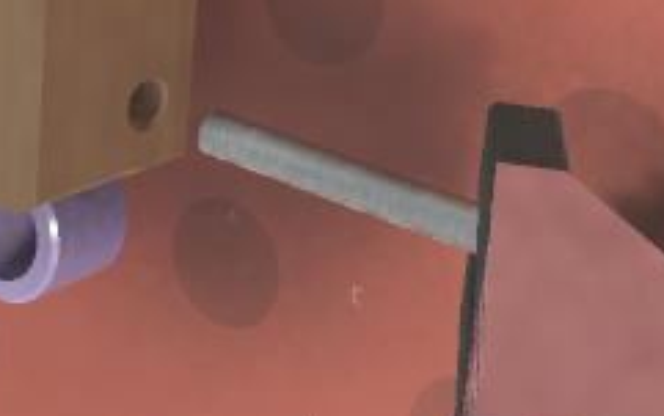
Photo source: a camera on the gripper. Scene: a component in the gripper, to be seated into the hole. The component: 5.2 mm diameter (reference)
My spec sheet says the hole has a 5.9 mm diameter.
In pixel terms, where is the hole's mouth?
(148,104)
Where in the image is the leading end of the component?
(213,132)
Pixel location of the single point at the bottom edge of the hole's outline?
(139,127)
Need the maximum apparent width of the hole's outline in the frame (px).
49 px
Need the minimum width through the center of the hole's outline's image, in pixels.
31 px
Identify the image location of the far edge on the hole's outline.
(162,109)
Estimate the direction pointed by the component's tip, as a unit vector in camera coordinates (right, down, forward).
[-0.87, -0.26, 0.42]
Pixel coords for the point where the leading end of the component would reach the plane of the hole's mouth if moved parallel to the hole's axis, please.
(138,106)
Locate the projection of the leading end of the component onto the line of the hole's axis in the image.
(223,129)
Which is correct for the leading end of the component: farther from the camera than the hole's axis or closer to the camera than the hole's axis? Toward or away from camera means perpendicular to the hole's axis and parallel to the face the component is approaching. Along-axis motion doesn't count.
Closer
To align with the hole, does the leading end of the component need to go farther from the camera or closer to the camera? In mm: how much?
Farther, 2 mm
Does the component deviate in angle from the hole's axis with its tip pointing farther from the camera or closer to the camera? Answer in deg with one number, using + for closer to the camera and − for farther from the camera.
+0.3
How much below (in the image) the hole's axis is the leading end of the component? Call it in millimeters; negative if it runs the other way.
+1
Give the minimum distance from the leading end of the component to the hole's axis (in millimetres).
2 mm
